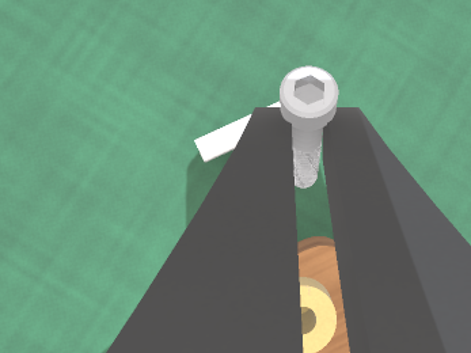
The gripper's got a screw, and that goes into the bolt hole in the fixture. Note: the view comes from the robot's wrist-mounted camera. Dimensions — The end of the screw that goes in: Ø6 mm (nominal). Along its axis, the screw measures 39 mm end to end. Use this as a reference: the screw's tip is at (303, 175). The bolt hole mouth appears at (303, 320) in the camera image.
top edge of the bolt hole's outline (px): (303, 306)
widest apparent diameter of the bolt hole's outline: 28 px
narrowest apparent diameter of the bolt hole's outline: 27 px
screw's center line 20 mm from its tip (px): (306, 137)
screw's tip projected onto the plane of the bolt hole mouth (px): (297, 172)

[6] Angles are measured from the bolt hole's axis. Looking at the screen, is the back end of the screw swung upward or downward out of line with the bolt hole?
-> upward
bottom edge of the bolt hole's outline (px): (302, 334)
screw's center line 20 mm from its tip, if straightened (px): (308, 177)
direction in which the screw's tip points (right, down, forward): [-0.07, 0.46, 0.88]

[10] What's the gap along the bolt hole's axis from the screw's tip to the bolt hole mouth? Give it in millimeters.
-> Unclear from nearly end-on: about 34 to 52 mm. A side view would settle it.

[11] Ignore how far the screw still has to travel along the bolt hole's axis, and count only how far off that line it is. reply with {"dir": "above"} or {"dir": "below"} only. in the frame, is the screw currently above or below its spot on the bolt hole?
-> {"dir": "above"}

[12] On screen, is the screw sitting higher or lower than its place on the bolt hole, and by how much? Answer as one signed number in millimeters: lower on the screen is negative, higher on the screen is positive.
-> +38.1 mm
